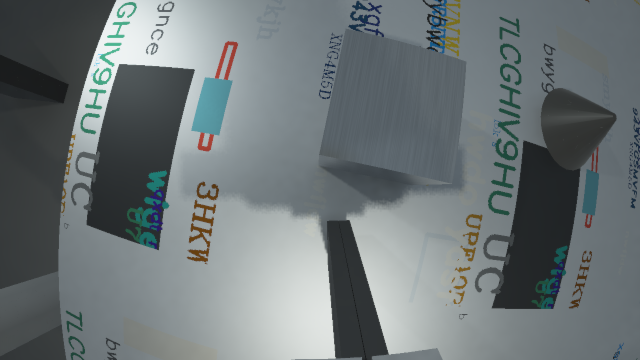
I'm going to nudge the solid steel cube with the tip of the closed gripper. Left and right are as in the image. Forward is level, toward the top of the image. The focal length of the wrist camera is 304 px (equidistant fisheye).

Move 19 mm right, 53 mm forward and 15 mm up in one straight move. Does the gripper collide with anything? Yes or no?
Yes

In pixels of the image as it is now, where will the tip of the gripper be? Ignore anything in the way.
[383, 126]
